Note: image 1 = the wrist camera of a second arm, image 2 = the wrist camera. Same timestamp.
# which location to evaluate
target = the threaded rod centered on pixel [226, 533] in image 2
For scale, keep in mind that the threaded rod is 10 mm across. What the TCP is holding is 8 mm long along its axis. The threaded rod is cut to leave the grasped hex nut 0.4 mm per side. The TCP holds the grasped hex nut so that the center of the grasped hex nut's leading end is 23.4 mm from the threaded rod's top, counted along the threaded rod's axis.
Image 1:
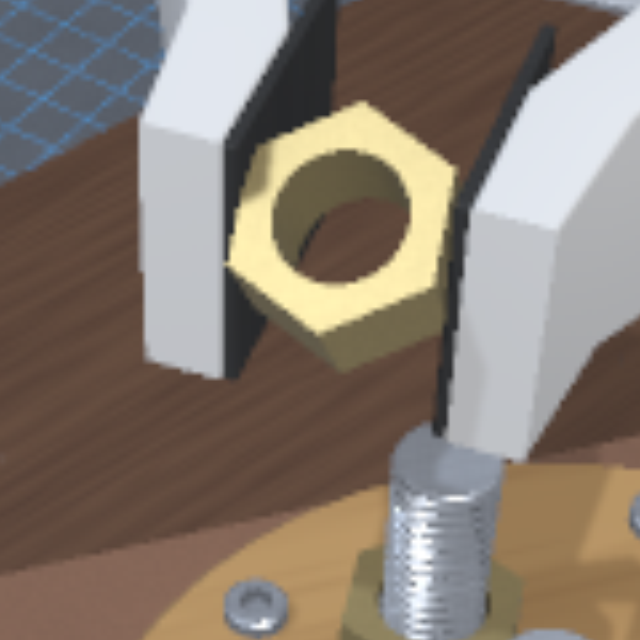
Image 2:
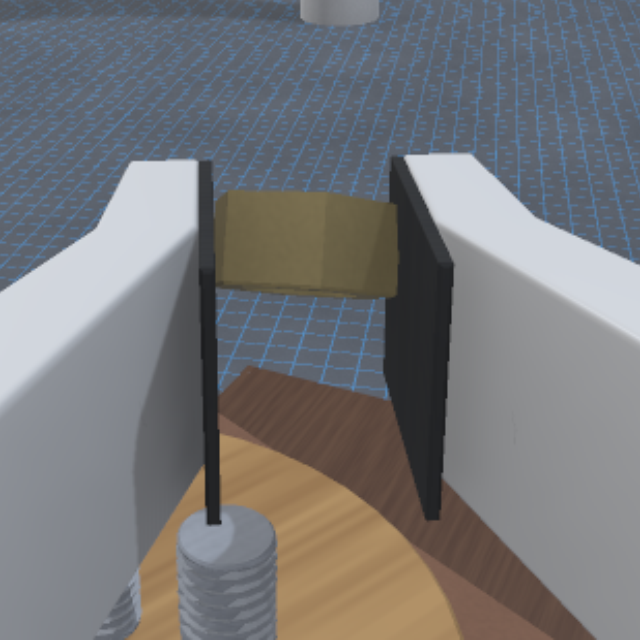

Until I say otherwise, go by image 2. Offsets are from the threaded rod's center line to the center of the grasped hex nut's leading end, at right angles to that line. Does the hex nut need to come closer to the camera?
Yes.
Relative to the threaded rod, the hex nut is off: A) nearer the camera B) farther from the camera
B
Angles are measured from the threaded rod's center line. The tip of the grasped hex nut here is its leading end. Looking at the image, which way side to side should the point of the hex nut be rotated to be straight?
Right
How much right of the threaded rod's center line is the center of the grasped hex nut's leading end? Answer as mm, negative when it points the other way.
7.2
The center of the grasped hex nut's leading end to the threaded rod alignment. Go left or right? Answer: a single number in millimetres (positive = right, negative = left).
-7.2
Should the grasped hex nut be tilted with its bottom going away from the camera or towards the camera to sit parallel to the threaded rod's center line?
Away
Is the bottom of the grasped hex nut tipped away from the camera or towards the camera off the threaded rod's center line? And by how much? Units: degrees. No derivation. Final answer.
29° towards
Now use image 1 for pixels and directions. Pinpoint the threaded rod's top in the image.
(448, 458)
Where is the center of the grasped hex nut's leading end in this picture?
(363, 262)
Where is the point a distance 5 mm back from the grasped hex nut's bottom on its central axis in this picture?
(350, 236)
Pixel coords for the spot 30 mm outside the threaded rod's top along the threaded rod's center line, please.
(478, 181)
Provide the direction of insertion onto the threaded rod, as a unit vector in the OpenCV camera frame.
[-0.06, 0.58, 0.82]
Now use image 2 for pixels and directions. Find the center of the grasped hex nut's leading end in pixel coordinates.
(299, 292)
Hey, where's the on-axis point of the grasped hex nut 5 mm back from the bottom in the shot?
(303, 239)
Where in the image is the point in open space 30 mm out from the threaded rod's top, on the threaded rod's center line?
(220, 251)
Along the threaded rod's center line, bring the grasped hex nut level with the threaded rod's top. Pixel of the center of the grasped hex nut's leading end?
(299, 501)
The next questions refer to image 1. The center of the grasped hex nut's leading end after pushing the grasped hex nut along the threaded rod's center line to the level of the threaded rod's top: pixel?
(351, 472)
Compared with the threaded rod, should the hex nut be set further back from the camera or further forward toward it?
Further back
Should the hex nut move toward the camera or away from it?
away
